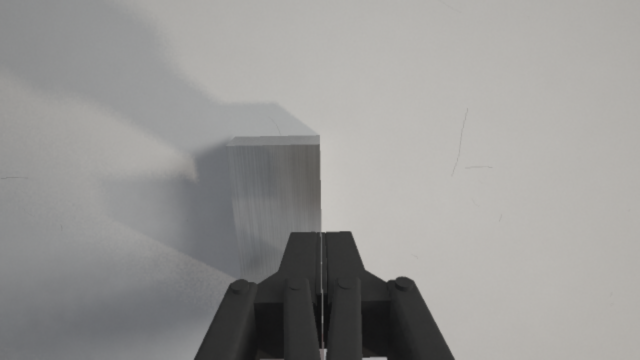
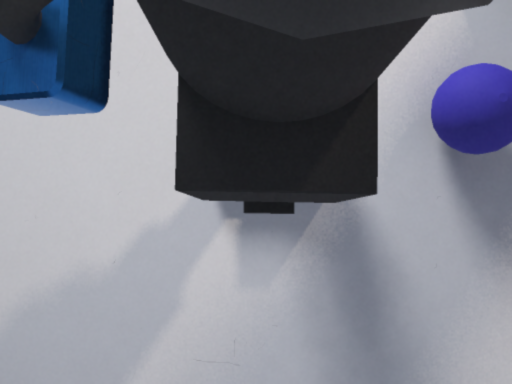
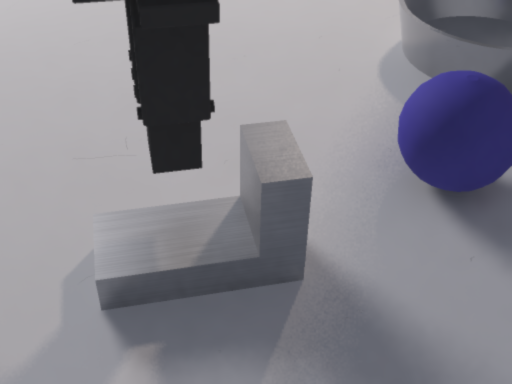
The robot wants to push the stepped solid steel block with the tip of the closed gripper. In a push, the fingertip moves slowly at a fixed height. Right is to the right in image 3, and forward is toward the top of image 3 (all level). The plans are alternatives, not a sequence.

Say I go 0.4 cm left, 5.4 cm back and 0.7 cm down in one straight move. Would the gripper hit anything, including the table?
No

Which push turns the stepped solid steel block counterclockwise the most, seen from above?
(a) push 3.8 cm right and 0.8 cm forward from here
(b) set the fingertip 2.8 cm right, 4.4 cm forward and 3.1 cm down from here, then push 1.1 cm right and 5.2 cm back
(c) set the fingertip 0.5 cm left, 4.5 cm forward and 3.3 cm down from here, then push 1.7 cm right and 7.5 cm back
(c)

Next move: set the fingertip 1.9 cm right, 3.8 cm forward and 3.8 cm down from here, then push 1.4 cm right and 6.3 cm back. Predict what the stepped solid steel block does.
It slides, and turns clockwise by about 60° (seen from above).

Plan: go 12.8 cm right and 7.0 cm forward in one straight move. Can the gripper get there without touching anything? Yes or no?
No
